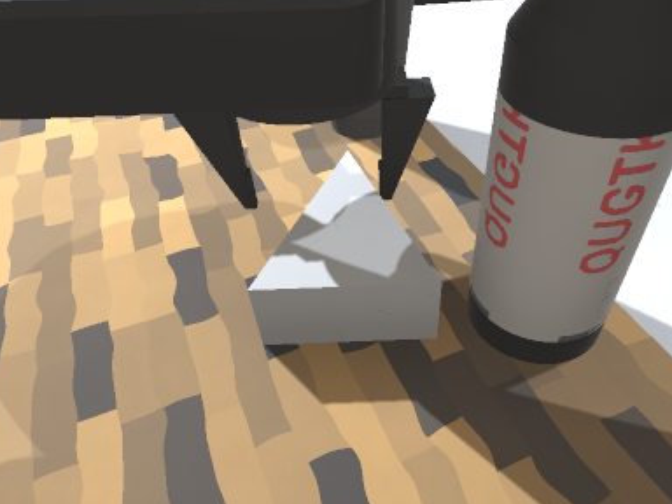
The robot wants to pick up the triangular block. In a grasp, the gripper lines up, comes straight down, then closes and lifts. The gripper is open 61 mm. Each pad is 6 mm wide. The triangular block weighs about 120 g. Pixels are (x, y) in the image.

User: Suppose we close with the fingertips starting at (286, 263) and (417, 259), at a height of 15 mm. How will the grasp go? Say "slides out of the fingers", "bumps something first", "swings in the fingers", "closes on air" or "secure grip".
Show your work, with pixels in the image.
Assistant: Way in: clear.
The fingers overlap it by 20 mm from their tips.
Width at the pads: 50 mm
Once gripped, the pads press on it about 20° from head-on.
Weight: about 120 g
Center of mass: (348, 260), 2 mm horizontally from the middle of where it's gripped
The pads can hold that.
Answer: secure grip
